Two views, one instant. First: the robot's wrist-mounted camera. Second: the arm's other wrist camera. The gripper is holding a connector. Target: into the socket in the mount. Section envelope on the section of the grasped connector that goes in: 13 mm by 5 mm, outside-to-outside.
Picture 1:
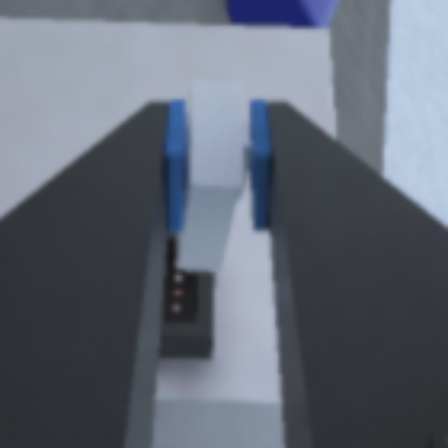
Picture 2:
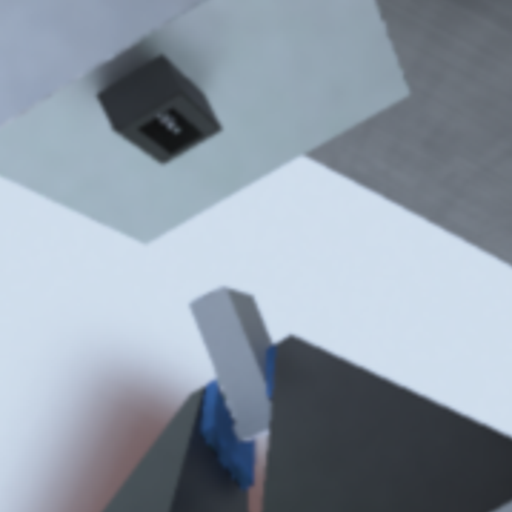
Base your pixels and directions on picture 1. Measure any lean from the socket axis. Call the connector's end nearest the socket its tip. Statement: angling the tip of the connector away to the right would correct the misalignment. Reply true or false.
true
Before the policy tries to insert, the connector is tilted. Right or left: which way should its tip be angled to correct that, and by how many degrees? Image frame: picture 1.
Right, 5 degrees
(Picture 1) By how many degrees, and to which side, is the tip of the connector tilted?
5° to the left
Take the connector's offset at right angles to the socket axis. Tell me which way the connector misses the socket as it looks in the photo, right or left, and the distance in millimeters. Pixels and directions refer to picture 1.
Right, 2.5 millimeters
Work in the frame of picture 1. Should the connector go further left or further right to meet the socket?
left
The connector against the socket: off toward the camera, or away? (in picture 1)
toward the camera
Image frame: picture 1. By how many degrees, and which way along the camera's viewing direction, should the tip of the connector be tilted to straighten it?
3° away from the camera
